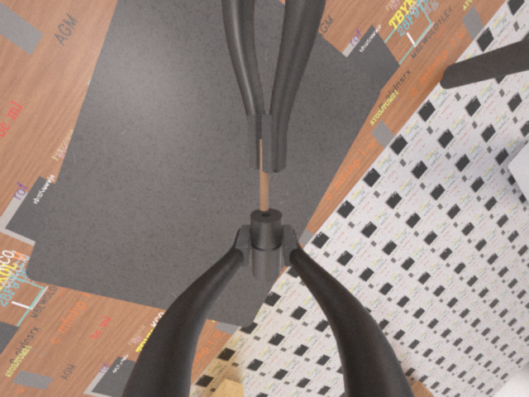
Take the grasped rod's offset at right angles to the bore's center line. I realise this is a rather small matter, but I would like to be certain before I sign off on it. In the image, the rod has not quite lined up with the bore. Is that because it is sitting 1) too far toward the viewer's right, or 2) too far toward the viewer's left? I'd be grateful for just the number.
2
